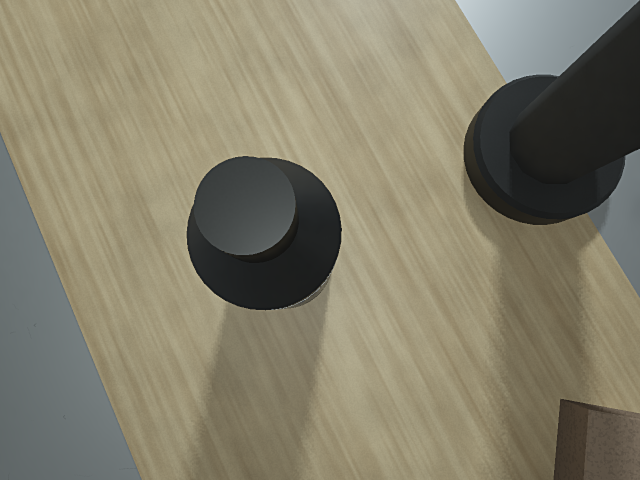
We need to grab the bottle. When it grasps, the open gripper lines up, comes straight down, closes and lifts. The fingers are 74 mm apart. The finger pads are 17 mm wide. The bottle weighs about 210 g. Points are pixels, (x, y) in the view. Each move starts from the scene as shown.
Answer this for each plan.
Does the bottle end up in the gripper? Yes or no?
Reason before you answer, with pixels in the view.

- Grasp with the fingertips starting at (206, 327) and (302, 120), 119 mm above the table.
Way in: clear.
The fingers overlap it by 20 mm from their tips.
Width at the pads: 27 mm
Once gripped, the pads press on it head-on.
Weight: about 210 g
Center of mass: (275, 246), 0 mm horizontally from the middle of where it's gripped
The pads can hold that.
Answer: Yes

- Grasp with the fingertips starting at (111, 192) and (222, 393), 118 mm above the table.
Way in: clear.
Between the pads: nothing. They close 13 mm to the side of it.
Answer: No

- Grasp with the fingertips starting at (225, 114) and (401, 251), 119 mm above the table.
Way in: clear.
The fingers overlap it by 20 mm from their tips.
They only catch its edge, so the first finger pushes it aside.
Answer: No
